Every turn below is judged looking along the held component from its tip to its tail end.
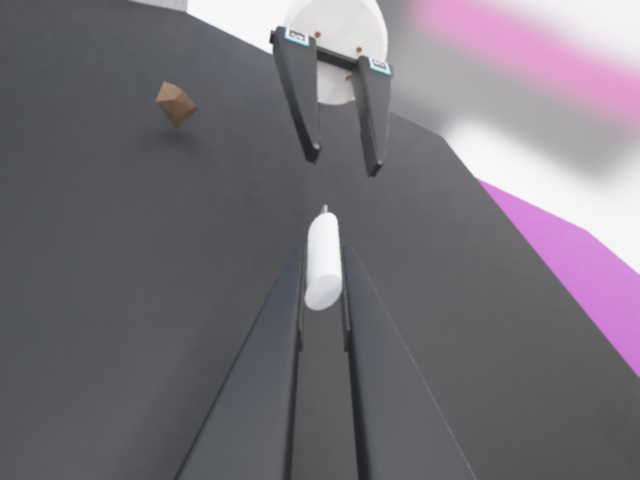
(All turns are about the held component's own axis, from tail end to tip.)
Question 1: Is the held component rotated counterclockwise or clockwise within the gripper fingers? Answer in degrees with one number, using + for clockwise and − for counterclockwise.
-21

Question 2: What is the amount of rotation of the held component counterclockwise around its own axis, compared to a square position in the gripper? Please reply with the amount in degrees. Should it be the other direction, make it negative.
21
